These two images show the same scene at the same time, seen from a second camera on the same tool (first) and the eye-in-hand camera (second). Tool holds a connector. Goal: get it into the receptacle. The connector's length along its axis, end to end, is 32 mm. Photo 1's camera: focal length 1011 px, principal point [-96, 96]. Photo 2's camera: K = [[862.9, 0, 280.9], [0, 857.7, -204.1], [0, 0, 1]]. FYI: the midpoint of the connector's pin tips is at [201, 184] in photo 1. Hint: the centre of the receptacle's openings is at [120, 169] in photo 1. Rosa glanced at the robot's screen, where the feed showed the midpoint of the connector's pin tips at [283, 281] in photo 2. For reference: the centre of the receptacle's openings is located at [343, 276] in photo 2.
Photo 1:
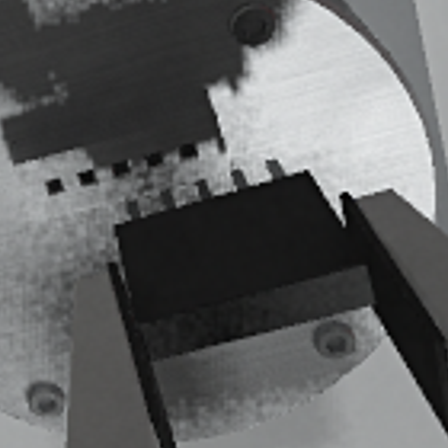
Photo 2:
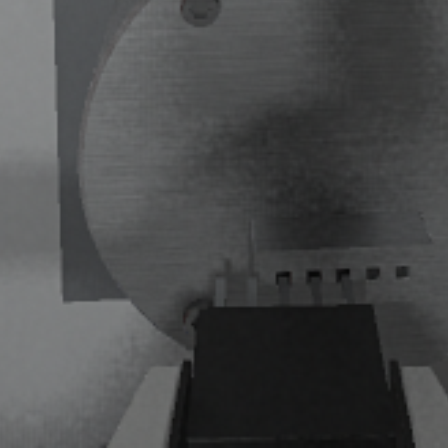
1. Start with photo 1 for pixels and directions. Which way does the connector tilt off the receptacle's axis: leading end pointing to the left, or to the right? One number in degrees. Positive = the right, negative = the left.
-3
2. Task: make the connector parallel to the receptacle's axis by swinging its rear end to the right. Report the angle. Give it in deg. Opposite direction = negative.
-3
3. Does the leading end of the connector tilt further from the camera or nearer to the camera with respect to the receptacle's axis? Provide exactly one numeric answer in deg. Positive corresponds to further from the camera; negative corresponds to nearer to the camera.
0
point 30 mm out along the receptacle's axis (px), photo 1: [138, 284]
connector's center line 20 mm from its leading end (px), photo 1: [232, 259]
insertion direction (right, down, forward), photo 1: [0.12, -0.40, 0.91]
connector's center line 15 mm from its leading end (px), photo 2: [287, 353]
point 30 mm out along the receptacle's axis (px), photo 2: [377, 430]
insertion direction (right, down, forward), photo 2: [-0.08, -0.14, 0.99]
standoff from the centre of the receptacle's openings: 5 mm
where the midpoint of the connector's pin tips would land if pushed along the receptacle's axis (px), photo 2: [281, 262]
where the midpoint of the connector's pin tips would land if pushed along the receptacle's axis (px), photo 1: [196, 169]
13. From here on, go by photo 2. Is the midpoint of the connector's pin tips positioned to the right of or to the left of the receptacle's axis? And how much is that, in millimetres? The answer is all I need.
10 mm left
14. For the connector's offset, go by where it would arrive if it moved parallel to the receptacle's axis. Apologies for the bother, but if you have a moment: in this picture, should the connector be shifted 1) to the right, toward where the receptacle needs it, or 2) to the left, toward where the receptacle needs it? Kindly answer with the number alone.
1
